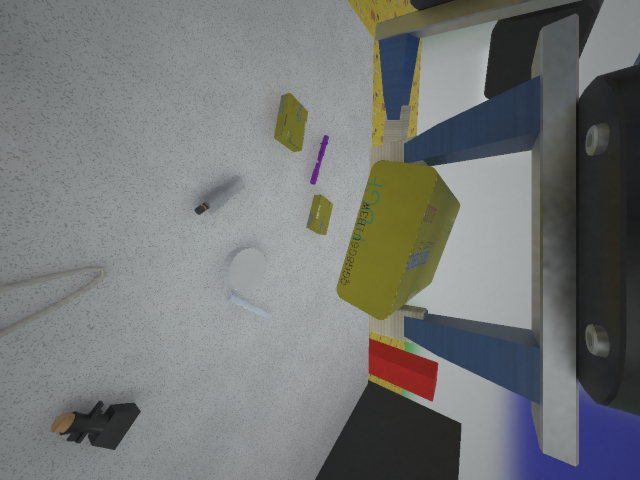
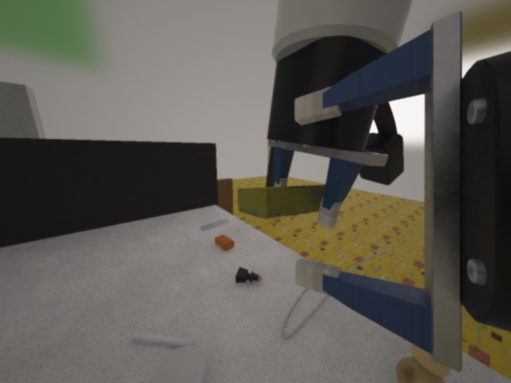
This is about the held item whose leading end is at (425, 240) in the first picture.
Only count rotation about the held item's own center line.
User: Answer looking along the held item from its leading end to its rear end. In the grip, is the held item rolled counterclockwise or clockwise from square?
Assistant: Counterclockwise

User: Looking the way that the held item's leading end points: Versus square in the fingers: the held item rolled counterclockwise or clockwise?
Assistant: Clockwise

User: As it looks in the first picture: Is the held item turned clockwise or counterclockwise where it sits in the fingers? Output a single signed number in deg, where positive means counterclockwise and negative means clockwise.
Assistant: -18.4

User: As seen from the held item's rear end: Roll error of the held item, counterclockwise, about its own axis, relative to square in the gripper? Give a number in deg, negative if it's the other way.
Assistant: -18.4
